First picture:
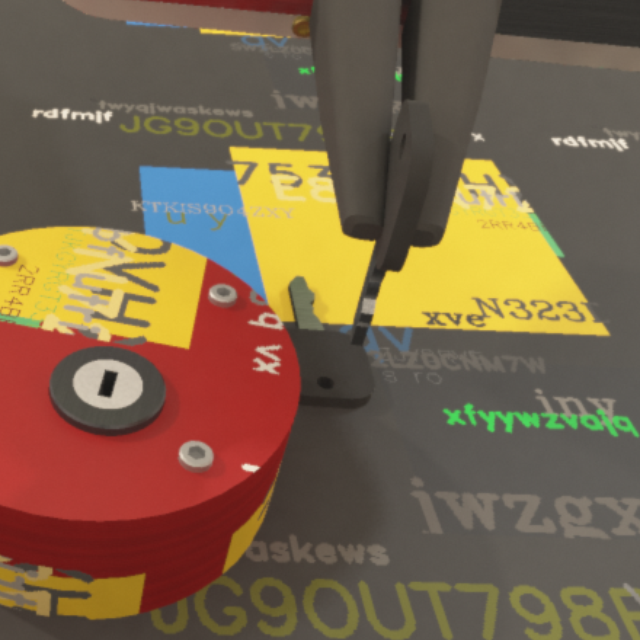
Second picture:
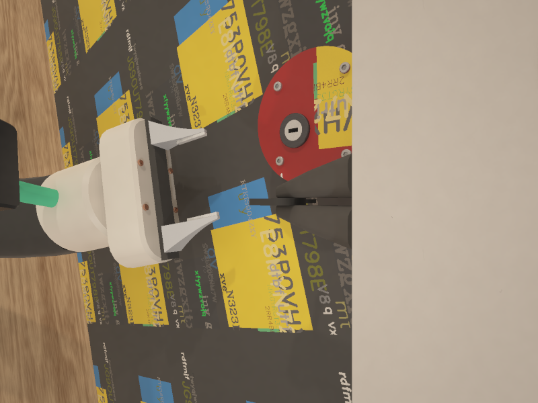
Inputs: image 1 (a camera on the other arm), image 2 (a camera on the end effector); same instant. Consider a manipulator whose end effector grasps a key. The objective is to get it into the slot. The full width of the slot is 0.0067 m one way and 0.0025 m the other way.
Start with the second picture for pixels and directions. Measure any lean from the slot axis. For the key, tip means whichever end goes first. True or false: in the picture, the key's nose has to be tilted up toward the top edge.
True
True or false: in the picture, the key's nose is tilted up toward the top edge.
False
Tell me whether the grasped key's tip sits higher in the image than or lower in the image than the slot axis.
lower
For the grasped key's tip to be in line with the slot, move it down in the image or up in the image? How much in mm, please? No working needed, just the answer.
up, 38.9 mm
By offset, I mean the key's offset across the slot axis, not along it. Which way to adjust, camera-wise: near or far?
Far.
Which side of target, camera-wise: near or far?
Near.
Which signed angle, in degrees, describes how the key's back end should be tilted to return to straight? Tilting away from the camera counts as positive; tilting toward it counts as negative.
-2°
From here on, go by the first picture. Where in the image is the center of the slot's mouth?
x=108, y=383
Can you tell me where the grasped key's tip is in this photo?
x=356, y=341
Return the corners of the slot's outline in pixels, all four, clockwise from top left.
x=105, y=369, x=118, y=372, x=111, y=398, x=97, y=395
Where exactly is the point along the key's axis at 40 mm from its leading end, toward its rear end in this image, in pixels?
x=413, y=146
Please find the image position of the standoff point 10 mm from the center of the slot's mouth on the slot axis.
x=112, y=341
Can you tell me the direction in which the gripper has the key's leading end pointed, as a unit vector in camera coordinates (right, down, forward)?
[-0.02, 0.76, 0.65]
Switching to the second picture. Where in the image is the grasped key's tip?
x=313, y=200
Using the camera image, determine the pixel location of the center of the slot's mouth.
x=293, y=130
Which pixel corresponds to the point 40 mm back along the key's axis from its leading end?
x=268, y=201
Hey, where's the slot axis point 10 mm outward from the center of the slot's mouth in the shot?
x=283, y=128
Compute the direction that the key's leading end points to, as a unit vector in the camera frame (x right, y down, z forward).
[0.63, -0.01, 0.78]
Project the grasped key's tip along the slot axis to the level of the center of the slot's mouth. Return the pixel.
x=319, y=200
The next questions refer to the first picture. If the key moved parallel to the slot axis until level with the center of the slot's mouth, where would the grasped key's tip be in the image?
x=347, y=367
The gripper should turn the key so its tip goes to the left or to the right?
So the tip goes to the left.
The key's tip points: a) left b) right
b
